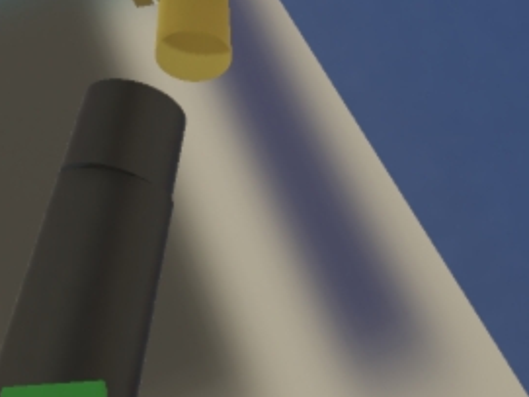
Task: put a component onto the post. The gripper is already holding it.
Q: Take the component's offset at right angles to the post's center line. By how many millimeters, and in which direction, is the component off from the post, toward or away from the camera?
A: 3 mm away from the camera

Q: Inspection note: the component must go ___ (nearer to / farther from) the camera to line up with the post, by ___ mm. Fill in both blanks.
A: Nearer to, 3 mm

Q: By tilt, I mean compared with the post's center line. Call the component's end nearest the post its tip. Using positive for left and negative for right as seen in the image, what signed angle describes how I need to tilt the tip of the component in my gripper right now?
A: 9°

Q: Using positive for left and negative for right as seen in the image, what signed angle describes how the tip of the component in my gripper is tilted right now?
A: -9°

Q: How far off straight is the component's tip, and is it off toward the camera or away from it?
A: 7°, toward the camera

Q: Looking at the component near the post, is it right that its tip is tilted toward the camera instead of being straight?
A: Yes

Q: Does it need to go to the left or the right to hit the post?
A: right

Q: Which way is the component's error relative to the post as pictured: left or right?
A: Left

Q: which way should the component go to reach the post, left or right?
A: right
